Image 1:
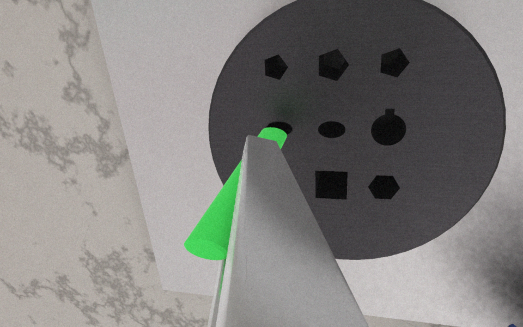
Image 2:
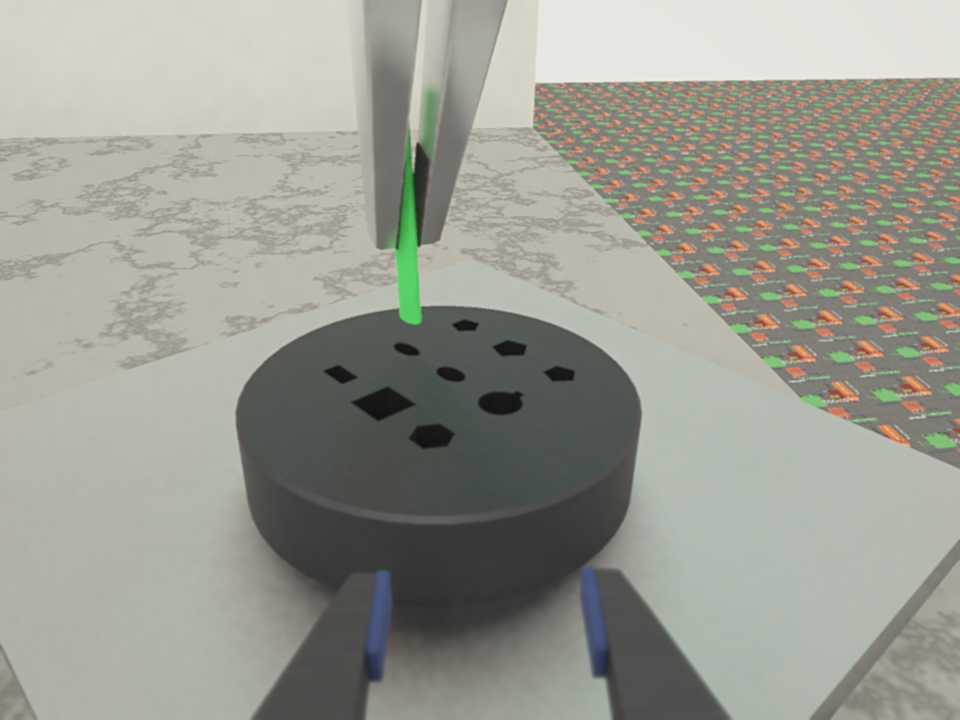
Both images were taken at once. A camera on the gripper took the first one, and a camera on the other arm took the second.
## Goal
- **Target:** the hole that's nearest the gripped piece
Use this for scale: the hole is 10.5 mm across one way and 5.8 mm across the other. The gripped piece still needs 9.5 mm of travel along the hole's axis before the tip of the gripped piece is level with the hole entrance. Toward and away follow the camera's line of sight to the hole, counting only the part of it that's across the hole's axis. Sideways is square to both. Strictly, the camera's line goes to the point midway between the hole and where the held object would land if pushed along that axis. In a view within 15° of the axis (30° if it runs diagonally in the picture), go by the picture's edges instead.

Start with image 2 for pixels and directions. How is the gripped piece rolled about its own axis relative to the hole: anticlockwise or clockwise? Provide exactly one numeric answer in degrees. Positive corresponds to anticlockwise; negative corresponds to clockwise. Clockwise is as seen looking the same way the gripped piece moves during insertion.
-9
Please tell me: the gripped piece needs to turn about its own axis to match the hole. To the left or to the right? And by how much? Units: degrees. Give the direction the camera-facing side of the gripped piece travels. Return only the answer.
Right, 9°
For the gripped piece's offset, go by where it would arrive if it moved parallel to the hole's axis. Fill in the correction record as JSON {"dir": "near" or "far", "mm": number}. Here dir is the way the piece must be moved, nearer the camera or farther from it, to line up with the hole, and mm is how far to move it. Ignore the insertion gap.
{"dir": "near", "mm": 0.9}
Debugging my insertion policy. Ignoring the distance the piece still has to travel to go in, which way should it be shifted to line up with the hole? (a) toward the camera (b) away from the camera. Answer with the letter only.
a
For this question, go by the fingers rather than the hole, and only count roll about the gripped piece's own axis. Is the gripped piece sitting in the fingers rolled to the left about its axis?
No
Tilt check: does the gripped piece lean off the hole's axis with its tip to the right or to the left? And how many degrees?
Right, 2°
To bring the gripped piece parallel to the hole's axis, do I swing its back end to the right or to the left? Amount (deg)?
Right, 2°
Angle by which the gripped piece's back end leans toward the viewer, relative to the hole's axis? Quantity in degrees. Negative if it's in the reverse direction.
0
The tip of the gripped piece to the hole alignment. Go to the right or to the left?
Left
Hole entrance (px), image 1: (278, 129)
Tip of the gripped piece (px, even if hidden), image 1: (274, 133)
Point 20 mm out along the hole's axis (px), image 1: (268, 148)
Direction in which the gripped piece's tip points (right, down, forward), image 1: [0.24, -0.44, 0.87]
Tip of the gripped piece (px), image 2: (410, 319)
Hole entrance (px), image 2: (406, 348)
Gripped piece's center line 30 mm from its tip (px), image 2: (404, 223)
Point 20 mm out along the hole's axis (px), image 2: (404, 288)
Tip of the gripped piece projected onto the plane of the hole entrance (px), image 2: (411, 347)
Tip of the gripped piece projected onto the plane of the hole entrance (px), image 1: (279, 125)
